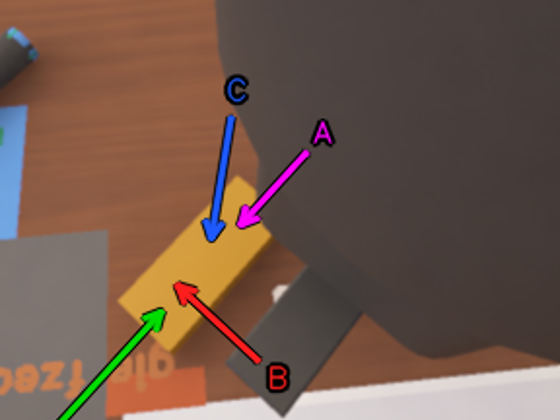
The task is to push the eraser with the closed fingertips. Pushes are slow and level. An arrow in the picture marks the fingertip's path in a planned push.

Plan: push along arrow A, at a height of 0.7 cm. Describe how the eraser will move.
It slides along with almost no turn.
